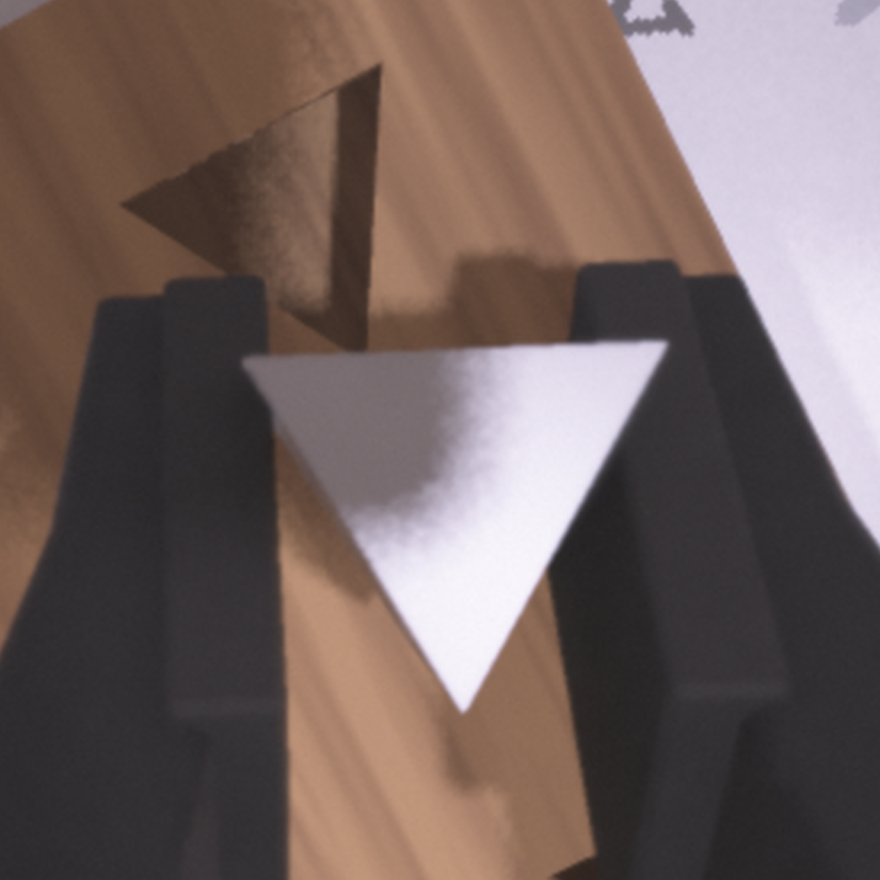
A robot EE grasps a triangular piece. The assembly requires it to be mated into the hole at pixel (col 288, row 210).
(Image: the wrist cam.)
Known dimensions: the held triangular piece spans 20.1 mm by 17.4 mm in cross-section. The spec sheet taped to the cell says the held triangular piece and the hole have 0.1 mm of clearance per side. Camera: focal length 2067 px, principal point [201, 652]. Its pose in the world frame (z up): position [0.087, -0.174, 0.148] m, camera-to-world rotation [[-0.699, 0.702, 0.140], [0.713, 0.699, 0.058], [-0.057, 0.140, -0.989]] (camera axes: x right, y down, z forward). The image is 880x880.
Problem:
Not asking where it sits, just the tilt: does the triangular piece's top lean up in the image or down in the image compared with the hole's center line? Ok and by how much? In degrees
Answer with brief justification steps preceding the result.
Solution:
Tip at [401, 460]
30 mm back along its center line: [448, 470]
If it were straight, that would be at [424, 489]
The difference has a component of 19.3 px up in the image
At about 20.03 px/mm, that's 19.3 / 20.03 = 1.0 mm
Its top leans asin(1.0 / 30) = 2° that way, so its tip points down in the image
Answer: 2 degrees up
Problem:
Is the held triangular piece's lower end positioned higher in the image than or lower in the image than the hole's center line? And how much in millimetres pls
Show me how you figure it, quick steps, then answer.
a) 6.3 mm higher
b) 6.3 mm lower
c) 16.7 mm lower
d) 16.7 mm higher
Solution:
Tip at [401, 460], hole at [288, 210]
Gap along the axis ≈ 12.5 mm
Pushed straight in, it lands at [394, 452]
Its miss has a component of 241.4 px down in the image
Scale that way ≈ 14.47 px/mm
Offset = 241.4 / 14.47 = 16.7 mm
Answer: c
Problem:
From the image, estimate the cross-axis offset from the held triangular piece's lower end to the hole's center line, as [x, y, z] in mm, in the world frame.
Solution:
[-6.6, -17.1, 0.0]
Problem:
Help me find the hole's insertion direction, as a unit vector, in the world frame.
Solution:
[0.00, 0.00, -1.00]
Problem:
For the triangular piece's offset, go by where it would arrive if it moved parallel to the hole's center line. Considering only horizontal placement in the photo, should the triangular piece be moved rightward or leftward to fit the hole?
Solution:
It should be moved leftward.
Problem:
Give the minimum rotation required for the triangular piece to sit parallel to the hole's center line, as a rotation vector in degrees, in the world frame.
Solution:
[0, 3, 0]
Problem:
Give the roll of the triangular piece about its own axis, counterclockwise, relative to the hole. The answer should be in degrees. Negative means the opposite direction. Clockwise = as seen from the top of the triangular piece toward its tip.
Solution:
-25
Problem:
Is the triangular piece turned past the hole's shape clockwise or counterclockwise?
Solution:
clockwise
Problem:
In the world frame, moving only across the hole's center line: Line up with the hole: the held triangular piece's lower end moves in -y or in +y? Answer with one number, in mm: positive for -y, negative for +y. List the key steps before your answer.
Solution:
Move right ≈ -7.6 mm, along [-0.70, 0.71, 0.00]
Move down in the image ≈ -16.7 mm, along [0.71, 0.70, 0.00]
y: -7.6 × 0.71 + -16.7 × 0.7 = -17.1 mm
Answer: 17.1
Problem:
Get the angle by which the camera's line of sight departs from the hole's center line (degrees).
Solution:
4
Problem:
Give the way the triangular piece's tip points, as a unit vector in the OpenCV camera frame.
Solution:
[0.02, -0.11, 0.99]
